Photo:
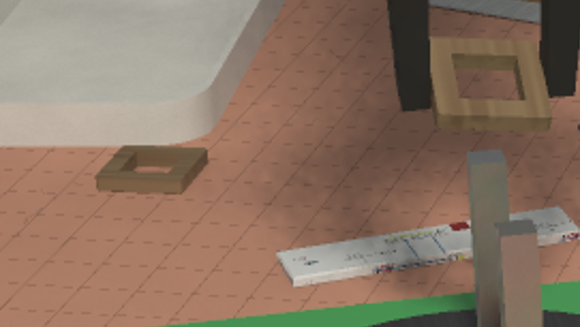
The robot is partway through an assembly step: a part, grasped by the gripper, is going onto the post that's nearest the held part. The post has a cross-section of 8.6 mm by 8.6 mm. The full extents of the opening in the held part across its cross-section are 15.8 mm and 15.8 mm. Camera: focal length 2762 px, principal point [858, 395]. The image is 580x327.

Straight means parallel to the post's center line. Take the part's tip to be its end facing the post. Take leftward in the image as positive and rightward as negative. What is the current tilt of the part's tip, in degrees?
11°

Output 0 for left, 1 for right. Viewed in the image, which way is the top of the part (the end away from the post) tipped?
1

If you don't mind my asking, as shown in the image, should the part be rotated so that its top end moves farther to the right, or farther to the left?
Its top end should move 11° farther to the left.

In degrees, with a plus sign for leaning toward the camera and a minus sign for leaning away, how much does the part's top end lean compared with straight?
+22°

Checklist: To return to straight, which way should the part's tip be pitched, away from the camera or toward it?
The tip should be pitched 22° toward the camera.

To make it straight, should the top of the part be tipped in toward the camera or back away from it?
It should be tipped 22 degrees back away from the camera.

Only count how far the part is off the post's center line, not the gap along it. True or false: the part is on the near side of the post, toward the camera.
True

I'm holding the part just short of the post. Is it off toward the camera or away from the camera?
It's off toward the camera.

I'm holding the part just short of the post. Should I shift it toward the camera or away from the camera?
I should shift it away from the camera.

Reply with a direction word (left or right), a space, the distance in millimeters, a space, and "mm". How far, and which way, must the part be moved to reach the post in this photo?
left 0.8 mm

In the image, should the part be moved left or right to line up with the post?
Left

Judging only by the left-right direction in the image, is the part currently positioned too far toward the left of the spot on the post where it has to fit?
No
